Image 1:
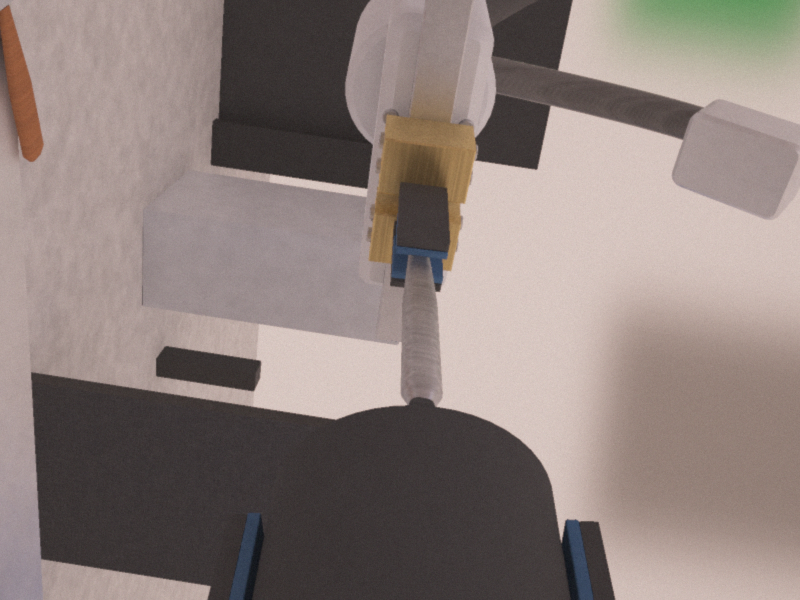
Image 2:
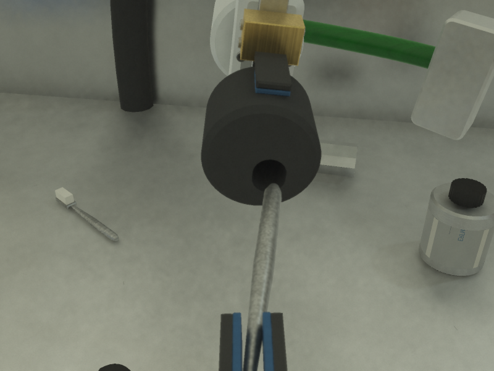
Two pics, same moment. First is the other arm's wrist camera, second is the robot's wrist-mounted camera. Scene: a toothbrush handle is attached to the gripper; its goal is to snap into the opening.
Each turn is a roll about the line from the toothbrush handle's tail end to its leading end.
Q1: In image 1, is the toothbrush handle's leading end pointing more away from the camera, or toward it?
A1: Toward
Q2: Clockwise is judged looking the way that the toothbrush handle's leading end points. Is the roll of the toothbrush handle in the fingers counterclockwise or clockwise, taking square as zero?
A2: Counterclockwise
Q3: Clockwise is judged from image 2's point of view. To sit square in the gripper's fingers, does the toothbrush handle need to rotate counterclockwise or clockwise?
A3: Clockwise
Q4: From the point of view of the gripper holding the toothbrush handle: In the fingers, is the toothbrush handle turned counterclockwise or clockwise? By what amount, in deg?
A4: 5° counterclockwise
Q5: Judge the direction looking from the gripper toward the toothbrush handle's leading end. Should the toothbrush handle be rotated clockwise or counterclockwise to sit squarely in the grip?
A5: Clockwise
